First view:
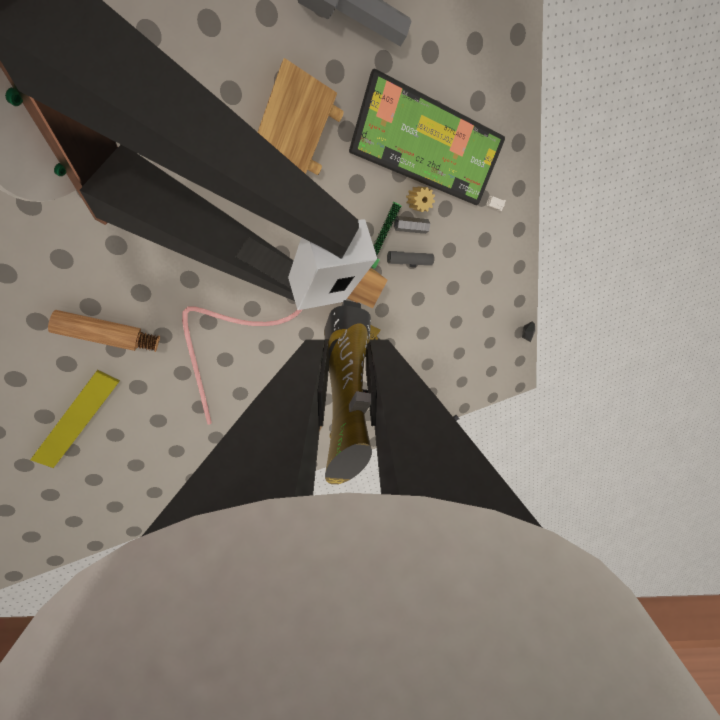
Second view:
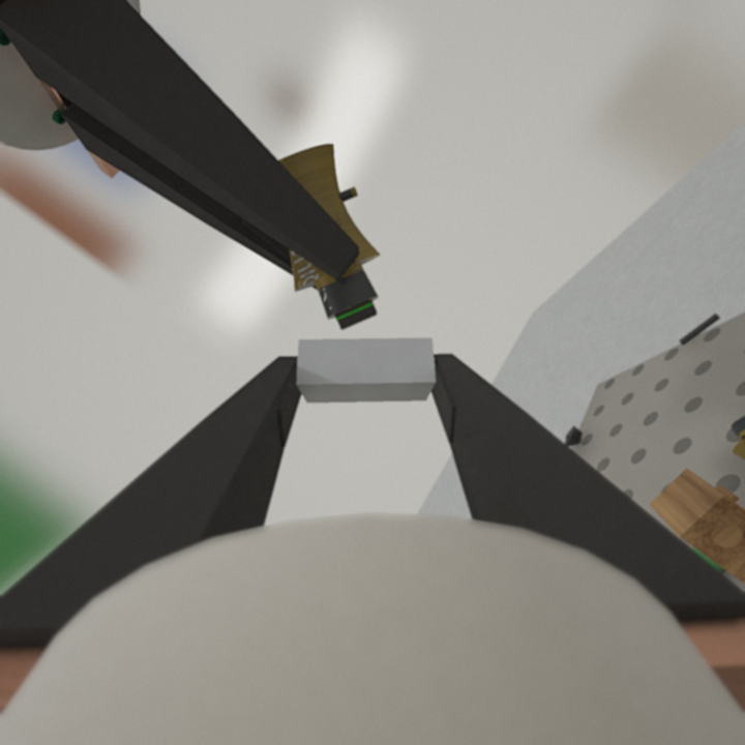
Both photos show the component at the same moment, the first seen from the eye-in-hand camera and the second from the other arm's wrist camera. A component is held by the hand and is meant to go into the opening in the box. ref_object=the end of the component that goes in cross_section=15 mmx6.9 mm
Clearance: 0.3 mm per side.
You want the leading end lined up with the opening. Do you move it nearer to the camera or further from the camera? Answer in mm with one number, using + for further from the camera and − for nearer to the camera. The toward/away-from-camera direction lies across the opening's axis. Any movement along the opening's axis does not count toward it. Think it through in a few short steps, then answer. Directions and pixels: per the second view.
The second view: leading end at (359, 322), opening at (361, 354)
The first view: leading end at (347, 313), opening at (341, 285)
Let g be the gap along the axis, d the offset away from the second view's camera, and s the offset to the right in the second view
s ≈ -0.8 mm
In the second view it looks 11.9 mm out along the axis: 0.93 g - 0.37 d = 11.9
In the first view it looks -1.1 mm across the axis (right is positive): 0.94 d - 0.34 s = -1.1
Solving: g = 12.2 mm, d = -1.5 mm
Answer: +1.5

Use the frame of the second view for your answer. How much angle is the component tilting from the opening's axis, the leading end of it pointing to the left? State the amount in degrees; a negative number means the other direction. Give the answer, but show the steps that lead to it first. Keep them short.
Leading end at (359, 322)
50 mm back along its center line: (304, 196)
If it were straight, that would be at (358, 214)
The difference has a component of 50.4 px to the left
At about 2.57 px/mm, that's 50.4 / 2.57 = 19.6 mm
Its rear end leans asin(19.6 / 50) = 23° that way, so its leading end points to the right
Answer: -23

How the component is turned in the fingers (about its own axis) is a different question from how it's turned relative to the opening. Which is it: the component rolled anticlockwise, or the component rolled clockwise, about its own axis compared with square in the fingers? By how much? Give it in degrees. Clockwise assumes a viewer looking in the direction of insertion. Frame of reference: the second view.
clockwise, 15 degrees

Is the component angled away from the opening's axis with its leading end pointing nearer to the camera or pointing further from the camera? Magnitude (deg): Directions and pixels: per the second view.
further, 23 degrees

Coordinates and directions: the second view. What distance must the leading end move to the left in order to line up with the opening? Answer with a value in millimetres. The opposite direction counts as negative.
-0.8

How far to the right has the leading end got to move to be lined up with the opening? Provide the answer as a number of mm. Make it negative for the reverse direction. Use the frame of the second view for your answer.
+0.8
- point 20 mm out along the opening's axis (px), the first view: (355, 331)
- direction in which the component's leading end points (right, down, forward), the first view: [-0.03, -0.81, 0.58]
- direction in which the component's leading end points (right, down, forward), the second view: [0.40, 0.91, 0.08]
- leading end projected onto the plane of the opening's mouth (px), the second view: (359, 352)
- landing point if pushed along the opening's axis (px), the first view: (338, 284)

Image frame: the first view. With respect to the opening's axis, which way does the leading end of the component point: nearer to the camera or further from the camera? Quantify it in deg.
further, 30 degrees

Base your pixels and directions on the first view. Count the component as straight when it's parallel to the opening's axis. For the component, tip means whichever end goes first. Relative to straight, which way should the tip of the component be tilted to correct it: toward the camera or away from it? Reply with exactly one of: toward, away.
toward
